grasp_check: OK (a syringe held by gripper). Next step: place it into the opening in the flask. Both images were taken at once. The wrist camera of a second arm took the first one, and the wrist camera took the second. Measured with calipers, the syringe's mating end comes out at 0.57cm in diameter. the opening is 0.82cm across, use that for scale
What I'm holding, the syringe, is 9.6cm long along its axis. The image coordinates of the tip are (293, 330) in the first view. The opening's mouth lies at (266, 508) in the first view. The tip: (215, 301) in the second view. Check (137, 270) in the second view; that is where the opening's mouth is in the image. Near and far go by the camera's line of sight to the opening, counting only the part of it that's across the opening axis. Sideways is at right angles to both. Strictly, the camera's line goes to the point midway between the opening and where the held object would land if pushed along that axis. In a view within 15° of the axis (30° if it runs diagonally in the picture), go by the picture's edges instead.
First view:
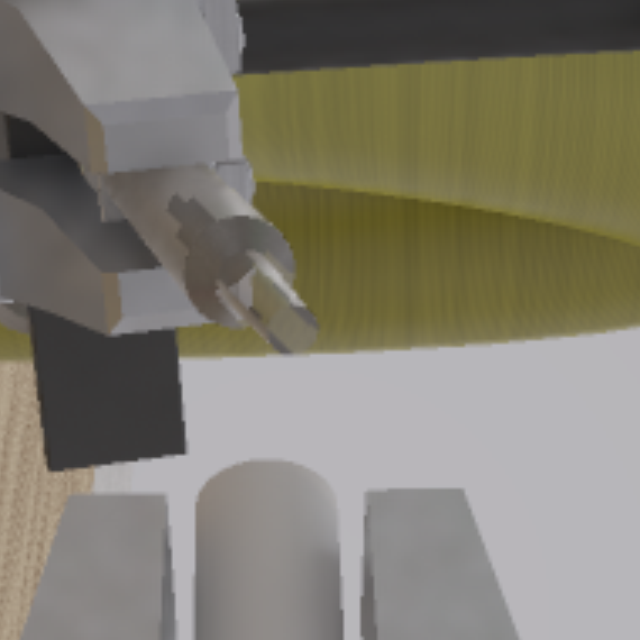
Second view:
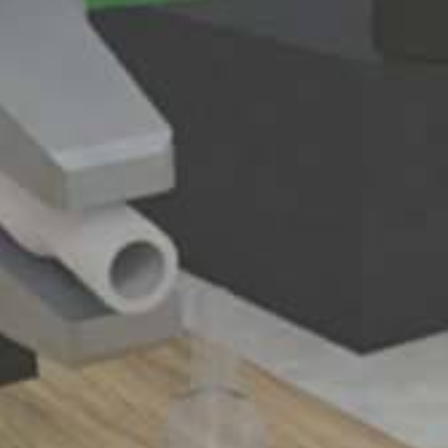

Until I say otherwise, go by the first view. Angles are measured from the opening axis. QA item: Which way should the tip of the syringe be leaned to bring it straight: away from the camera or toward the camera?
The tip should be leaned 27° away from the camera.
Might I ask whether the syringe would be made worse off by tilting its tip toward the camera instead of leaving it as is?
Yes
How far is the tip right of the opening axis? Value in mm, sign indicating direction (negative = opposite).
3
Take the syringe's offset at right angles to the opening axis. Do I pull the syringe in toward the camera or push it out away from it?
Push it out away from the camera, 2 mm.
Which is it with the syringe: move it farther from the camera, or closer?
Move it farther from the camera, 2 mm.
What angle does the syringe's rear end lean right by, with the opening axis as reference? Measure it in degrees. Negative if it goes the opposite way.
-13
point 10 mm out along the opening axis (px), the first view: (265, 423)
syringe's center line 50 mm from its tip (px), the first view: (189, 218)
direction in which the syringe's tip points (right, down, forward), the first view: [0.24, 0.38, -0.89]
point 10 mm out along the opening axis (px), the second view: (169, 298)
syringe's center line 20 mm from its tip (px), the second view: (213, 409)
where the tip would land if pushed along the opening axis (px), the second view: (151, 248)
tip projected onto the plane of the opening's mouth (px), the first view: (298, 490)
